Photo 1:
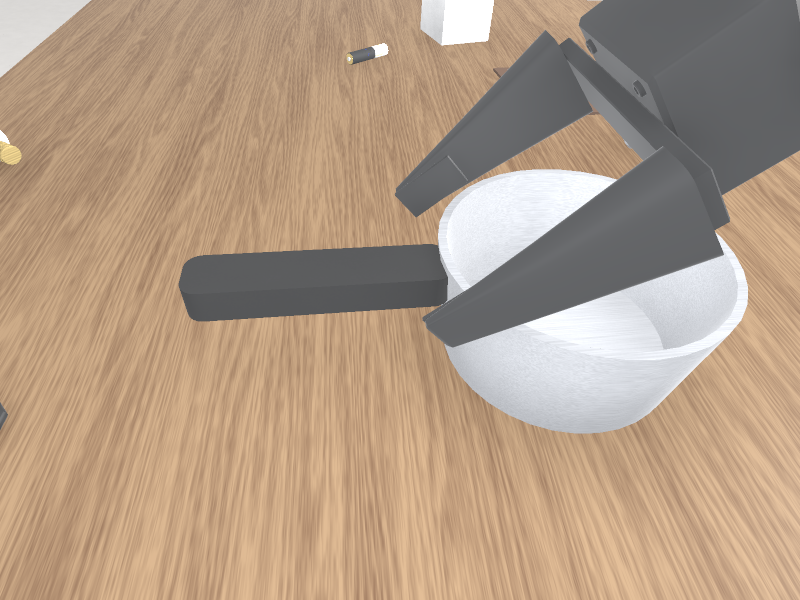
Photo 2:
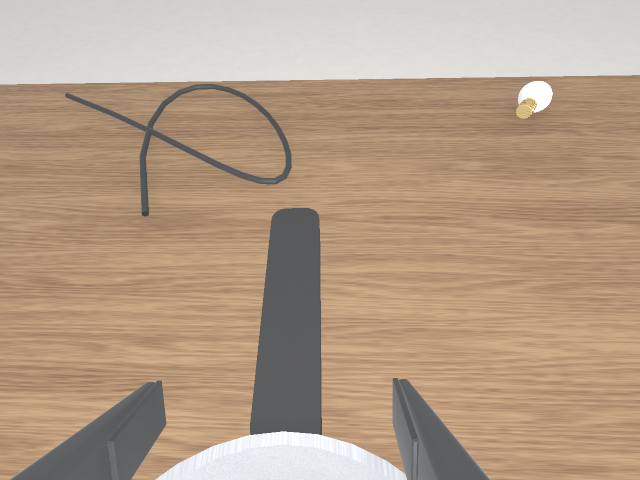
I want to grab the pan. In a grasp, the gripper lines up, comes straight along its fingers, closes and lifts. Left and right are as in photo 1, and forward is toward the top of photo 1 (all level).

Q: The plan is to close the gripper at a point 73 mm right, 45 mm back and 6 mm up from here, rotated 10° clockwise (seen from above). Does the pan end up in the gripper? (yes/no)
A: no
